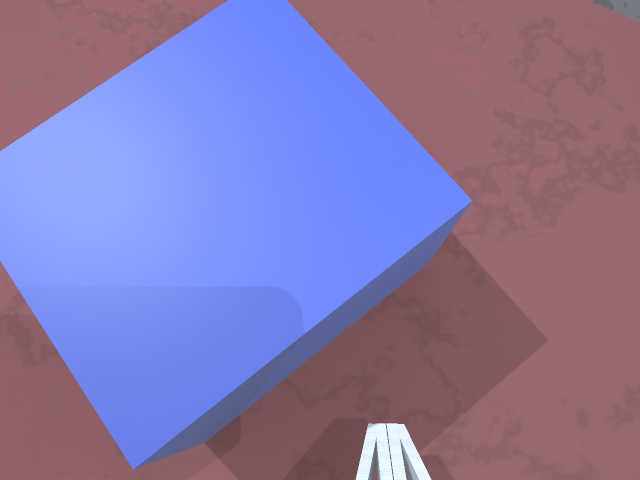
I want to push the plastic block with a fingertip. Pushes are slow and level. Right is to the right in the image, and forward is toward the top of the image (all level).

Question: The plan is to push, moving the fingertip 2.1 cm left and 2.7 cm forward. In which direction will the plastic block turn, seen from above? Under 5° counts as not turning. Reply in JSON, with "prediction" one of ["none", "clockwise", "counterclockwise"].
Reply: {"prediction": "none"}

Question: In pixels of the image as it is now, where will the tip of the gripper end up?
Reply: [281, 302]

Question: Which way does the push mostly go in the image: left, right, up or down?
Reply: up
